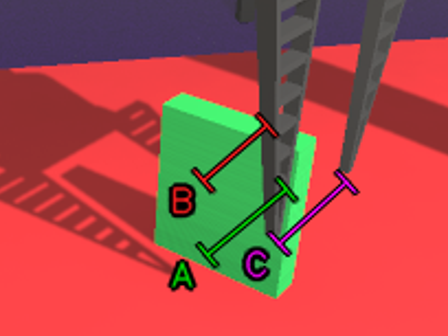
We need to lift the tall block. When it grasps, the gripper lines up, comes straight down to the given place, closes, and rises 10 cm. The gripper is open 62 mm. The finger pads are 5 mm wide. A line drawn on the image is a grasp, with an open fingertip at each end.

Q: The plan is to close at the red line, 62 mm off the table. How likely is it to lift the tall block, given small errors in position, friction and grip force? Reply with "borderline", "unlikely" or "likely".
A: likely
